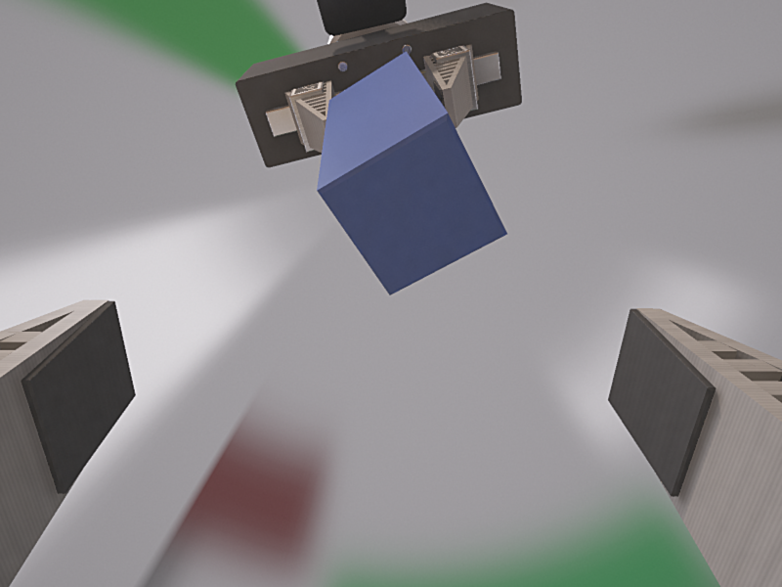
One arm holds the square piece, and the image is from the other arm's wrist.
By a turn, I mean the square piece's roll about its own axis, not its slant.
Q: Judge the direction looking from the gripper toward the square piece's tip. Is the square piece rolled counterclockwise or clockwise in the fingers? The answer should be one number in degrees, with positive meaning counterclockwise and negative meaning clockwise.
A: -17
